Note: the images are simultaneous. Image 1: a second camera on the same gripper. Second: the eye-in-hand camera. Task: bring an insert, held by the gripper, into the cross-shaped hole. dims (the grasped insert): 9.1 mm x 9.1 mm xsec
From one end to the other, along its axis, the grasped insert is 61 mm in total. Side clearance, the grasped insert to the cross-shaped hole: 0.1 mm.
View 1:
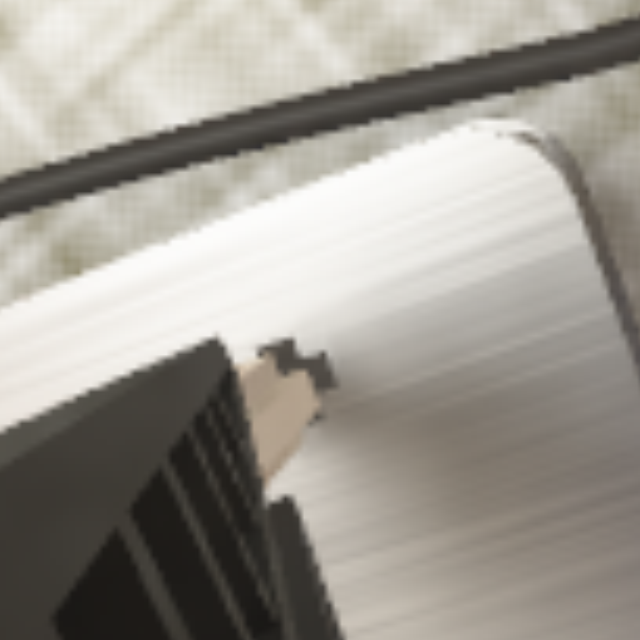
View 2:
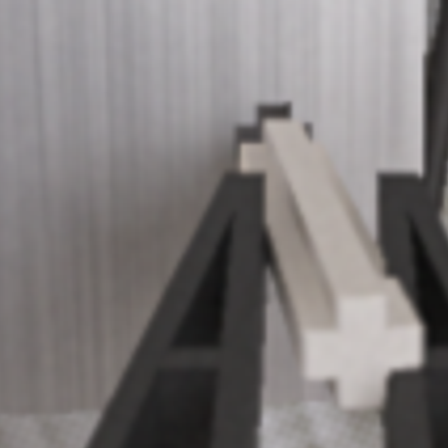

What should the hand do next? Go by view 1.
It's lined up and straight, so guide it straight in.

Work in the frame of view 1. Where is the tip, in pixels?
[270, 402]

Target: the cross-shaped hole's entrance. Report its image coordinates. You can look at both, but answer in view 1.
[290, 385]

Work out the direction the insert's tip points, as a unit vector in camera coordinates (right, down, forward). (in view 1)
[0.26, -0.22, 0.94]

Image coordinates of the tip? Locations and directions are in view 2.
[281, 159]

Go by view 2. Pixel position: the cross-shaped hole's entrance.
[273, 141]

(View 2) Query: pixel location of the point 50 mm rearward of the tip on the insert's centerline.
[342, 306]

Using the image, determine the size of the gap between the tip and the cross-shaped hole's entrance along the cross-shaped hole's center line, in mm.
8.6 mm

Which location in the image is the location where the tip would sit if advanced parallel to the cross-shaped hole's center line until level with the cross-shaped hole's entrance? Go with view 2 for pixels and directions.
[274, 141]

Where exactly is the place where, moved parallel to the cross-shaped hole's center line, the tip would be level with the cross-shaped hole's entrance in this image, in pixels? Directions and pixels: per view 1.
[289, 383]
